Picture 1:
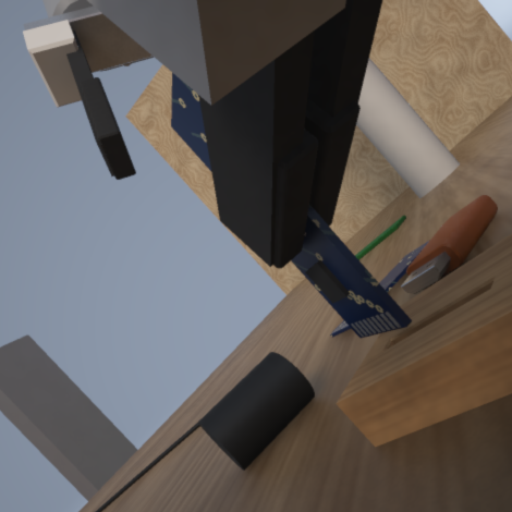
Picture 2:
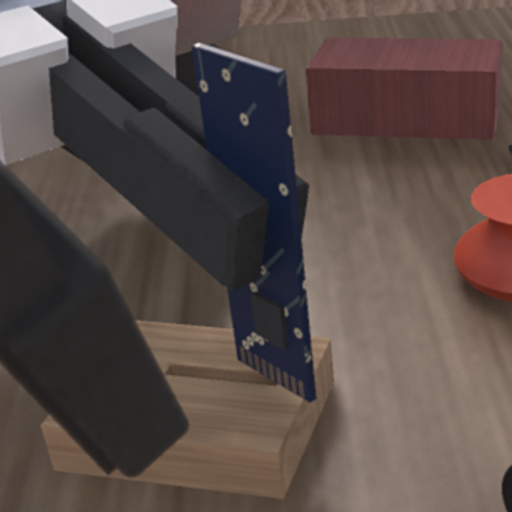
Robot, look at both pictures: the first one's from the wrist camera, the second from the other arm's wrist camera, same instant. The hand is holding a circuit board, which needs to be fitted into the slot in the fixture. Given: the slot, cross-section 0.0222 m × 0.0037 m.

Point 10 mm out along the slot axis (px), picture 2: (215, 328)
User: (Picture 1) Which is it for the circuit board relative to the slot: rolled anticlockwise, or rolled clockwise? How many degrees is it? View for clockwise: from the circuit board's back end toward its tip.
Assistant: 32° clockwise
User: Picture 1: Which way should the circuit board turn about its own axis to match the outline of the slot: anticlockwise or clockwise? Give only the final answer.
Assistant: Anticlockwise
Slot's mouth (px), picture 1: (434, 316)
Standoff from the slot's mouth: 1.8 mm
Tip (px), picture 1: (384, 331)
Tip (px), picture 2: (276, 379)
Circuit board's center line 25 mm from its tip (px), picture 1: (297, 233)
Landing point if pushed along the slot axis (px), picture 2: (276, 387)
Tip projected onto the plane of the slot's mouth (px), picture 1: (390, 338)
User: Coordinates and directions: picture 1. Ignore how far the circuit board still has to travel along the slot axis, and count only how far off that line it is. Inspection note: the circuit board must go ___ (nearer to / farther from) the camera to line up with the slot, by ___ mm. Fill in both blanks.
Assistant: Nearer to, 8.4 mm
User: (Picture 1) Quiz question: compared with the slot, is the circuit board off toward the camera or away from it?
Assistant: Away from it
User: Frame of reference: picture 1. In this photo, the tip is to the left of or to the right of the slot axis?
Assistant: Left
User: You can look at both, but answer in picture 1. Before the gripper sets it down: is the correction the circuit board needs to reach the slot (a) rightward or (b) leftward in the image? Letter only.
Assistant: a
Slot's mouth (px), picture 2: (222, 373)
